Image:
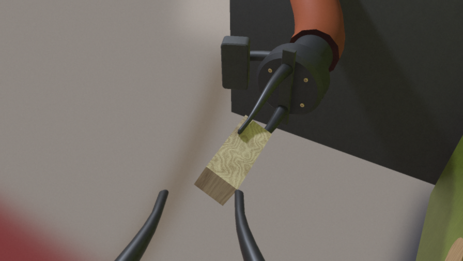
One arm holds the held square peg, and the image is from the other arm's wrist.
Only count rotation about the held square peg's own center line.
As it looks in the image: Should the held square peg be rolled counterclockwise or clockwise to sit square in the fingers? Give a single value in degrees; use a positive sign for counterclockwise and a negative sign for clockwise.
+26

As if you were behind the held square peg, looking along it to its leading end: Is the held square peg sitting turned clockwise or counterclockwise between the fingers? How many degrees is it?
26° counterclockwise

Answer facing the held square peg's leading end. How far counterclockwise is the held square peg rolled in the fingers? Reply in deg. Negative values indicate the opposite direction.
-26

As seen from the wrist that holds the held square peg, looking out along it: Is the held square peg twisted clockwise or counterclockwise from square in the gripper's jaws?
counterclockwise
